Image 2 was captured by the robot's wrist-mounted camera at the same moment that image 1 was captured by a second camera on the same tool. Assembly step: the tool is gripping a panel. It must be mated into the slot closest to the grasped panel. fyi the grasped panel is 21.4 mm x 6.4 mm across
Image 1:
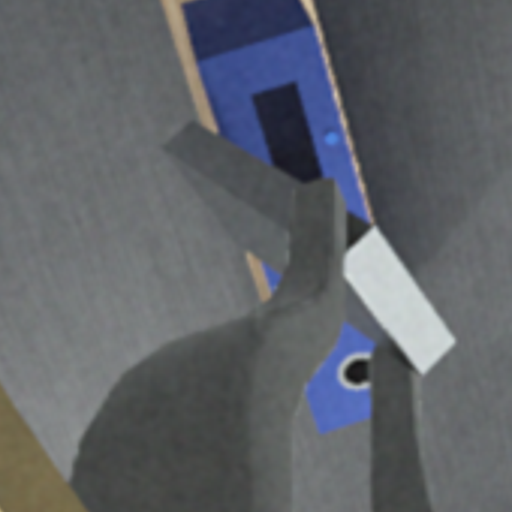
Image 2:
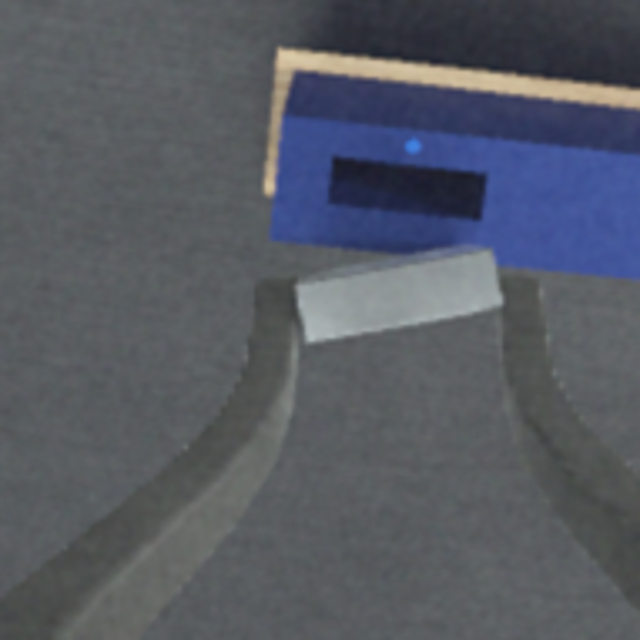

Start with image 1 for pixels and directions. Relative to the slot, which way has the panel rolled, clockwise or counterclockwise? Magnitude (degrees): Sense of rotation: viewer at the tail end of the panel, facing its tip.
17 degrees counterclockwise

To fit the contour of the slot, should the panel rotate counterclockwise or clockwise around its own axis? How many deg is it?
17 degrees clockwise

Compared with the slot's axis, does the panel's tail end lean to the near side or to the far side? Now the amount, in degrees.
3 degrees to the near side

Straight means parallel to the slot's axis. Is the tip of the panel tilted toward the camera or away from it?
away

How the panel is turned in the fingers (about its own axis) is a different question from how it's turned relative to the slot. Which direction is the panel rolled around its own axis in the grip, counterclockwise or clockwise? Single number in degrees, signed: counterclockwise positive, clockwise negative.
10

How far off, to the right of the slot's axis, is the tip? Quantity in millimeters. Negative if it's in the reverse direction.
-13.1

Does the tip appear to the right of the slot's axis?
no

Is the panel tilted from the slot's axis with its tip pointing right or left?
left

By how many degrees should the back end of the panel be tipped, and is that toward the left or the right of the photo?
20°, toward the left.

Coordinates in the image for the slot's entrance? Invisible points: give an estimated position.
[292, 150]

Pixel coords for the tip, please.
[214, 182]

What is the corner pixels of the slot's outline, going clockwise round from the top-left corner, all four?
[250, 94], [296, 80], [331, 202], [288, 216]

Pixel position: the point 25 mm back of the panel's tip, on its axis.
[289, 232]

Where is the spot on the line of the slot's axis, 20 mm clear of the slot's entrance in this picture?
[315, 209]

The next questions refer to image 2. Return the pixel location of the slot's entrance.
[407, 188]

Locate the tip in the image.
[397, 279]

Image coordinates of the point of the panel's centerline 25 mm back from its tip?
[397, 286]

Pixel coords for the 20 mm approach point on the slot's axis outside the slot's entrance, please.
[409, 237]

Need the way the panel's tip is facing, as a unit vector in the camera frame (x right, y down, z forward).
[0.00, 0.07, 1.00]

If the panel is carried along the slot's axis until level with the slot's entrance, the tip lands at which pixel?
[397, 273]

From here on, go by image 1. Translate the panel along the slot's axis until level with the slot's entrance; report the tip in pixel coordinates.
[212, 175]

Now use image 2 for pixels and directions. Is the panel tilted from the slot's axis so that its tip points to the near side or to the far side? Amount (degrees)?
20 degrees to the far side

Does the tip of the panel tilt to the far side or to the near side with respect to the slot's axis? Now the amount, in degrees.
20 degrees to the far side
